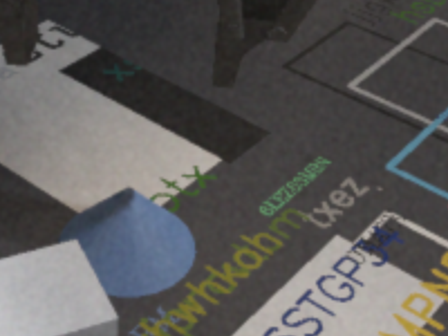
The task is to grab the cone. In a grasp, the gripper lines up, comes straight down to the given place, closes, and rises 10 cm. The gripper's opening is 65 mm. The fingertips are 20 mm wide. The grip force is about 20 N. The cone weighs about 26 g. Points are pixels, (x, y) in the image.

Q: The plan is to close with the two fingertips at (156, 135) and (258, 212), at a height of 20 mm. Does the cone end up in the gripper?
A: No.
